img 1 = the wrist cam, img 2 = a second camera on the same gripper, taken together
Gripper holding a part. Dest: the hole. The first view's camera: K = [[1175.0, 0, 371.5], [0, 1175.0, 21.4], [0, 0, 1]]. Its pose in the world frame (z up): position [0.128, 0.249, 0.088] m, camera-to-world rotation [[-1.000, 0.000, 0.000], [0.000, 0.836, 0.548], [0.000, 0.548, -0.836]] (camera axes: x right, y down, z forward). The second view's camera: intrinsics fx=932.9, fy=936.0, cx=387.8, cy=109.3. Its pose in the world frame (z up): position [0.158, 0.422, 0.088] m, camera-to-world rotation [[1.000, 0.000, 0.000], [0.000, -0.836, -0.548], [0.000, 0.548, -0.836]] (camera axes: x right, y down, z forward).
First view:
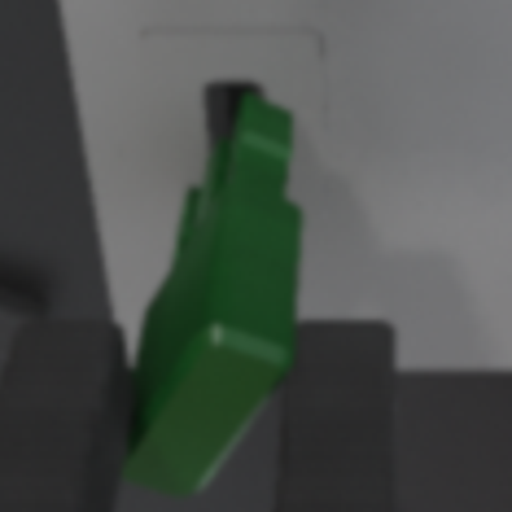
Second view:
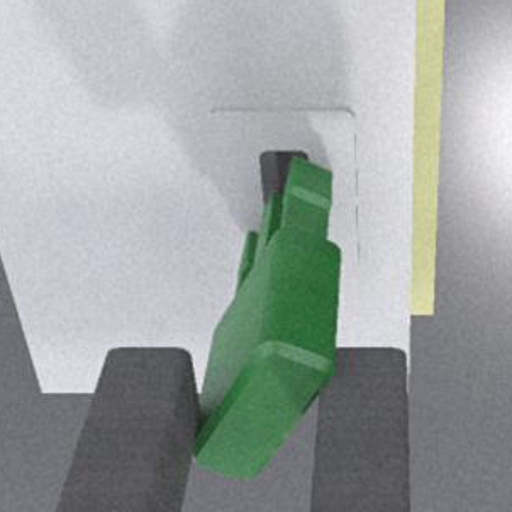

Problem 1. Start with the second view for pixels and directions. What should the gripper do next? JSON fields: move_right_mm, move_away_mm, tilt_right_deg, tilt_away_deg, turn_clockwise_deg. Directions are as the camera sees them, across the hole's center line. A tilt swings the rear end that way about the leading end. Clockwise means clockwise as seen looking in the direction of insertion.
{"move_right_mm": 0.0, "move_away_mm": 0.3, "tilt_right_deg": 0, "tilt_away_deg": 0, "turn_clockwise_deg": -29}
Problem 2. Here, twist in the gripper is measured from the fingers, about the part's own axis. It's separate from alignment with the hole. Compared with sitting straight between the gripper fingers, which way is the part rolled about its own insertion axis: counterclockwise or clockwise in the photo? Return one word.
clockwise
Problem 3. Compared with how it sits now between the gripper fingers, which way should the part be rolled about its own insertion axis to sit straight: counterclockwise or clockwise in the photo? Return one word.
counterclockwise
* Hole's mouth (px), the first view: [239, 151]
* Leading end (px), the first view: [238, 154]
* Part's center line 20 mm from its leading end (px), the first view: [219, 281]
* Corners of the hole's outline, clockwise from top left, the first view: [201, 81], [264, 81], [273, 216], [215, 216]
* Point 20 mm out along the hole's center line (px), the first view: [220, 278]
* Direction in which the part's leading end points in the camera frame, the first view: [0.00, -0.55, 0.84]
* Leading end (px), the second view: [288, 206]
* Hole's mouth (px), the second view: [287, 206]
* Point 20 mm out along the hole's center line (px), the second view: [273, 307]
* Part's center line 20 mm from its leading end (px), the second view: [274, 306]
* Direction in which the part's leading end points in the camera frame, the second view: [0.00, -0.55, 0.84]
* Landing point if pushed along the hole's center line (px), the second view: [288, 205]
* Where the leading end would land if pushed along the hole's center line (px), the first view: [238, 153]
